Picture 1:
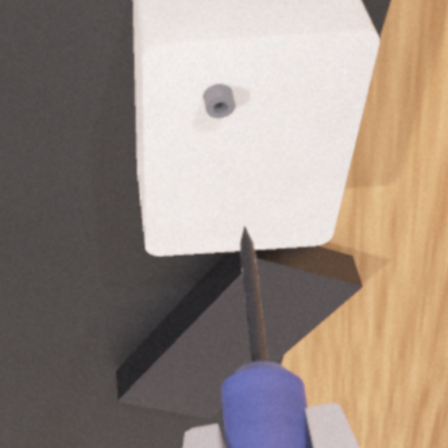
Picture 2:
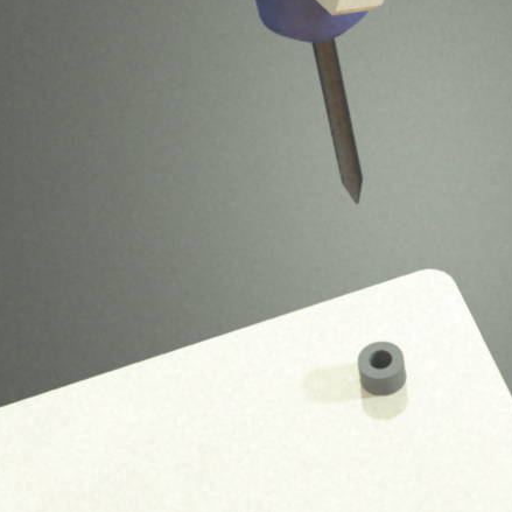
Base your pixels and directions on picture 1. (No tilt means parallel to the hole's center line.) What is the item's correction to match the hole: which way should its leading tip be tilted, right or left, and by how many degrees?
Left, 5 degrees
